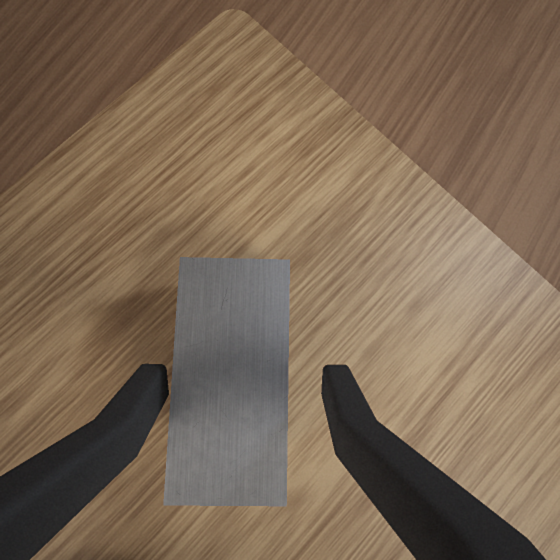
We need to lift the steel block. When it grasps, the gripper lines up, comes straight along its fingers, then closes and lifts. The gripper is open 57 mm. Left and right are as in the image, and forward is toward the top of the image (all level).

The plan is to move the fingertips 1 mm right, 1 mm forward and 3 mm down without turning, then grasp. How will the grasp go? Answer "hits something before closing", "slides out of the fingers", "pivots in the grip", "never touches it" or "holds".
holds

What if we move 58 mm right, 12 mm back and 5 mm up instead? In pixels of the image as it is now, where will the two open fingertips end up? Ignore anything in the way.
[327, 417] and [487, 417]

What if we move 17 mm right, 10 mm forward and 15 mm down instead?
[220, 351] and [355, 351]

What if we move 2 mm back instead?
[167, 386] and [321, 386]

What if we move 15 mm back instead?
[165, 423] and [322, 423]

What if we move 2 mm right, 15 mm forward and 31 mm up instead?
[140, 342] and [343, 343]

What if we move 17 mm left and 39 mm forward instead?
[128, 275] and [275, 277]
